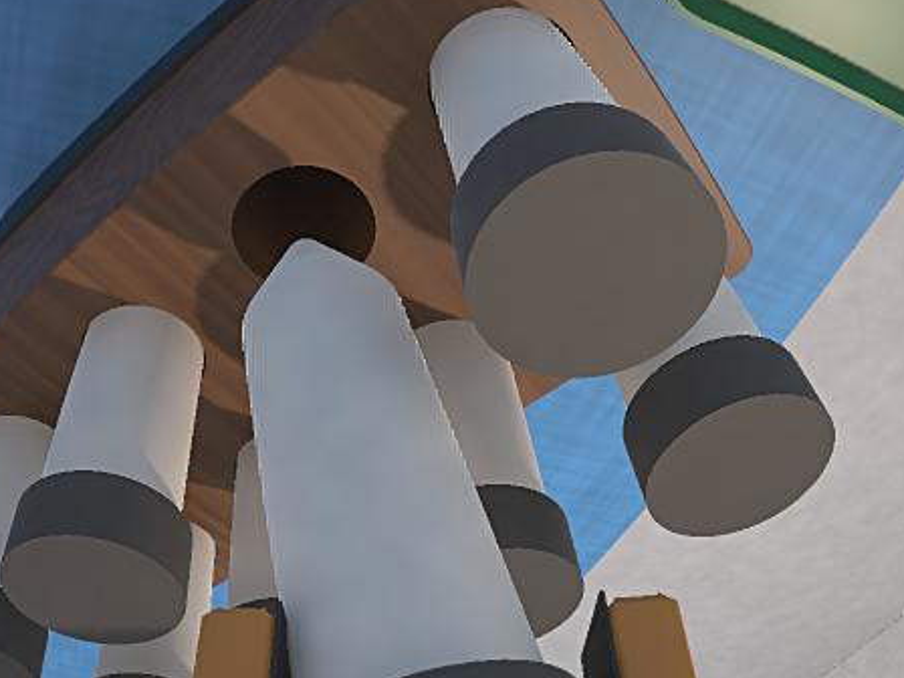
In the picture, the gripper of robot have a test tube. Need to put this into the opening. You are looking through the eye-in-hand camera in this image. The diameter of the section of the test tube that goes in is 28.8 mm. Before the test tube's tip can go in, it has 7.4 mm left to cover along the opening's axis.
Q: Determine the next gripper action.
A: Swing the test tube's tail end 8 degrees left and 2 degrees to the far side, pivoting on its tip. Shift the test tube 1.2 mm to the near side. Then slide it straight in.
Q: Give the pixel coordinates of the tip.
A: (305, 254)
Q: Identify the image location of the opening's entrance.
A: (303, 230)
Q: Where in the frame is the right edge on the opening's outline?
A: (375, 232)
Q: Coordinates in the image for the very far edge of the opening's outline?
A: (301, 289)
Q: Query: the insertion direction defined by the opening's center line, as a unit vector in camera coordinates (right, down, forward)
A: [-0.08, -0.63, 0.77]
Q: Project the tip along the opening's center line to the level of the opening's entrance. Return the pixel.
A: (305, 235)
